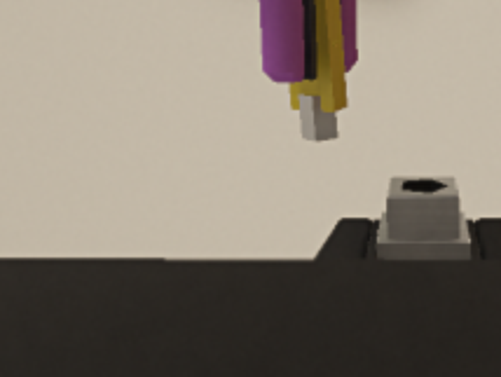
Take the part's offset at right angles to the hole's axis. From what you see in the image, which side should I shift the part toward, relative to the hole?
The right
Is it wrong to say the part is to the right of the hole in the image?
Yes
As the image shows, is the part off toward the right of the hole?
No
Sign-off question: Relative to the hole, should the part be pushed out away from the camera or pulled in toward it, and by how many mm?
In toward the camera, 24 mm
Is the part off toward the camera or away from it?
away
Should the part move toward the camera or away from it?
toward
